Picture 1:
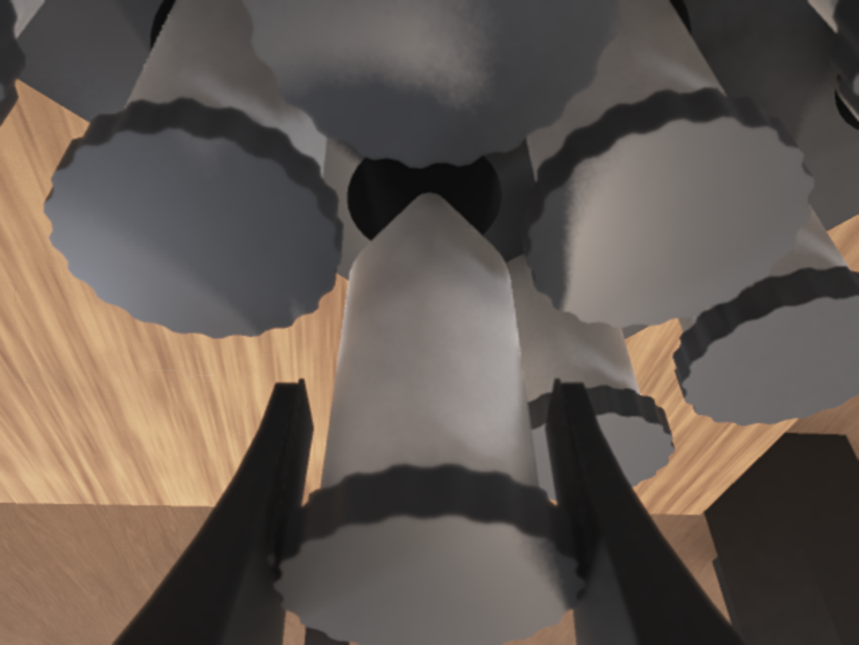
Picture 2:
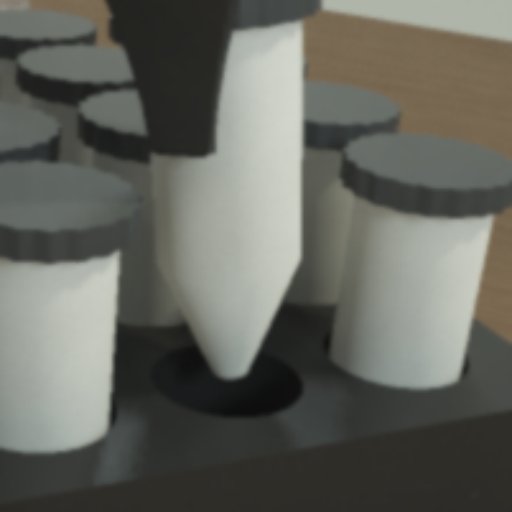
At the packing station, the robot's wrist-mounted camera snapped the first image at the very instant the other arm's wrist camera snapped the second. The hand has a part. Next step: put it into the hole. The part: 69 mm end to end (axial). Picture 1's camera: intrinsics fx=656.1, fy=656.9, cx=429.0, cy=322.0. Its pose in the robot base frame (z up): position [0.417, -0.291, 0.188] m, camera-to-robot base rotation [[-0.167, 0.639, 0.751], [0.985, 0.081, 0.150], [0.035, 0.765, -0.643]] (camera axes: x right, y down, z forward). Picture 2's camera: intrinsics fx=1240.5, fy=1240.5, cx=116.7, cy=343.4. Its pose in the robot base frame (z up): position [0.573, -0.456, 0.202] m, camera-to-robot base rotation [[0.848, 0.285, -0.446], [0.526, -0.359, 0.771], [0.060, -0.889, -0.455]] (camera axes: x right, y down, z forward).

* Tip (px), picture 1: (429, 207)
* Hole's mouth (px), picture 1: (424, 201)
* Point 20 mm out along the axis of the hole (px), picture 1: (428, 283)
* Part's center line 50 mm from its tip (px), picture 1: (429, 438)
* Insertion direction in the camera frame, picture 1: [-0.04, -0.76, 0.64]
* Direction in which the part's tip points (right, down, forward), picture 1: [0.00, -0.69, 0.73]
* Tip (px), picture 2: (230, 370)
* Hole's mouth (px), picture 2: (226, 379)
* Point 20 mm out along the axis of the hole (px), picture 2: (238, 277)
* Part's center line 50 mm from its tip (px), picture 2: (224, 97)
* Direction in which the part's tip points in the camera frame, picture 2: [0.06, 0.89, 0.45]
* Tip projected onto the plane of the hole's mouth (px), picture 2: (229, 377)
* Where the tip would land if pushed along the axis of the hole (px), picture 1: (429, 202)

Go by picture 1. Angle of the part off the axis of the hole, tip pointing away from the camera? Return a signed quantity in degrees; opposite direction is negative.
6.5

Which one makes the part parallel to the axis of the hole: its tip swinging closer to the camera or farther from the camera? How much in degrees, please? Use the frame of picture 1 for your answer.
Closer, 6.5 degrees

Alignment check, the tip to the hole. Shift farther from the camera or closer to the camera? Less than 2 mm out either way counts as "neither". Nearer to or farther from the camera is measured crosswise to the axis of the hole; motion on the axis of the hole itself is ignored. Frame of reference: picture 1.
neither

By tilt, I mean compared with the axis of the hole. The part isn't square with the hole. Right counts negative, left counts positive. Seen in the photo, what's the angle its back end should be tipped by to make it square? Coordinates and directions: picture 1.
-1.8°

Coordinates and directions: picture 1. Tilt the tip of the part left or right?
Left

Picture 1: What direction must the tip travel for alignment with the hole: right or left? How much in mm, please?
Left, 0.8 mm
